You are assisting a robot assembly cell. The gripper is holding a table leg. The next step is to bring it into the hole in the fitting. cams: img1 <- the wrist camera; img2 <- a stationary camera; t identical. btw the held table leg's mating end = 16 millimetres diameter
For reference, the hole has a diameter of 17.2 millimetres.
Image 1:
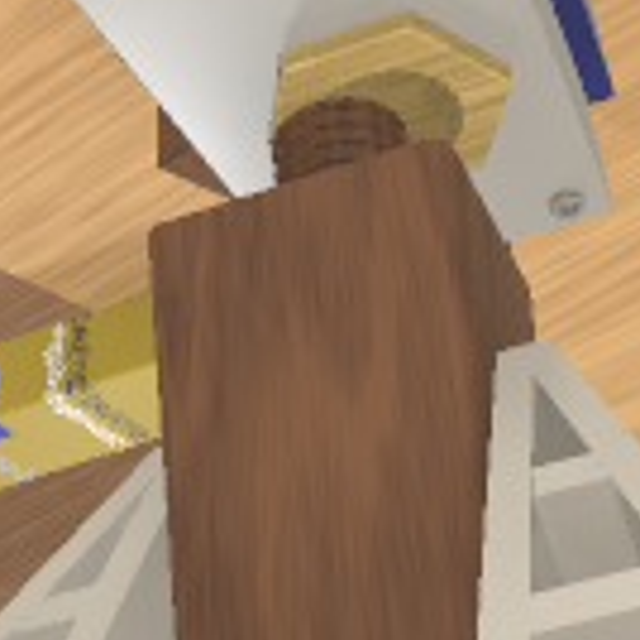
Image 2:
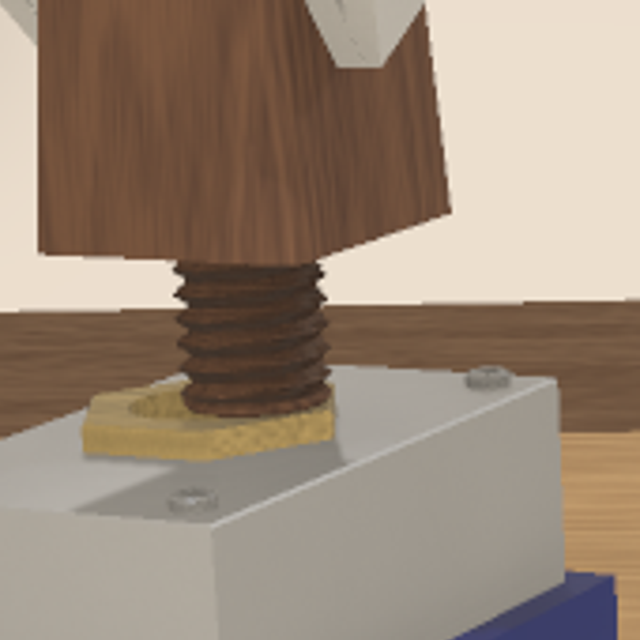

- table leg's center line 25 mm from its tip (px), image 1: (357, 326)
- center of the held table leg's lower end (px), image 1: (340, 140)
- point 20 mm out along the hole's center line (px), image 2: (196, 209)
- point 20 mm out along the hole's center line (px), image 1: (407, 267)
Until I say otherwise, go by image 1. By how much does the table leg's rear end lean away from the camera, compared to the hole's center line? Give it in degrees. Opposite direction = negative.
0
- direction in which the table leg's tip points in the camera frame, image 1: [-0.15, -0.78, 0.61]
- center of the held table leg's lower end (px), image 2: (257, 402)
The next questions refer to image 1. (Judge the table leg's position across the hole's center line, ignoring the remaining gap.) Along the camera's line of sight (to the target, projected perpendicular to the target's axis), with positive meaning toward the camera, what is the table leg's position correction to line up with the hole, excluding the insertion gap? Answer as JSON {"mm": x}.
{"mm": 1.7}
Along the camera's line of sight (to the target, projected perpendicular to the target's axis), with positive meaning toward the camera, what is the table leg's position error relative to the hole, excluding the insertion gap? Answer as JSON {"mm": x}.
{"mm": -1.7}
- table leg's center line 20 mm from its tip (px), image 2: (244, 208)
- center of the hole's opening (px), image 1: (389, 123)
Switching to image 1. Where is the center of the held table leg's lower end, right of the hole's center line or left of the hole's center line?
left
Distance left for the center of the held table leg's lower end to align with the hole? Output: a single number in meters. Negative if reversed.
-0.0057
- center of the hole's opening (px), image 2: (209, 402)
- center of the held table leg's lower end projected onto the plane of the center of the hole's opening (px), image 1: (340, 138)
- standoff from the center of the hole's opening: 0.0004 m
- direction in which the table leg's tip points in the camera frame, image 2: [0.06, 0.94, 0.33]
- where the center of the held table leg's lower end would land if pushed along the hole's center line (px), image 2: (257, 406)
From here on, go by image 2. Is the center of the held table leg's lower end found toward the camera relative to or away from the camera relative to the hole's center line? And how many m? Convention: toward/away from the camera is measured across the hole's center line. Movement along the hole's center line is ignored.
0.0034 m toward
